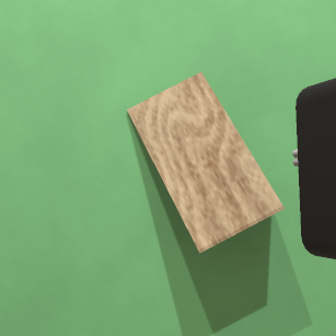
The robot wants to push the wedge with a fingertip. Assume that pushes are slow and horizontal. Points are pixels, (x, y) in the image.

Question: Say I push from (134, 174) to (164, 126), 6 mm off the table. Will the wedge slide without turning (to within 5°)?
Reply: No
